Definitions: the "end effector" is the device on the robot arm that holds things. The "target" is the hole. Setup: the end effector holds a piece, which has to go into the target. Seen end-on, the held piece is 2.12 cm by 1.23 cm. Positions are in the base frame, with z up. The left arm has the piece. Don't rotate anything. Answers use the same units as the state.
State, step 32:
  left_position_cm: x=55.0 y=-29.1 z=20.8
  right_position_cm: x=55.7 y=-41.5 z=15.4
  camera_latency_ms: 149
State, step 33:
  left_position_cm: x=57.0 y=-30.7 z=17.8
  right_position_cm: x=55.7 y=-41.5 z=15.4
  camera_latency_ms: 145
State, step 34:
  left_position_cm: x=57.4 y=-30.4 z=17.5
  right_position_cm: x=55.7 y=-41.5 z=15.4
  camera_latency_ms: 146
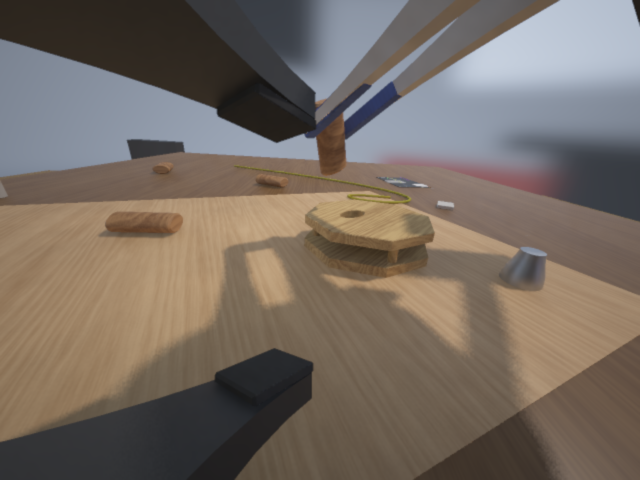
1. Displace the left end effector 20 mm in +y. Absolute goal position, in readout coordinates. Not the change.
x=57.4 y=-28.4 z=17.5
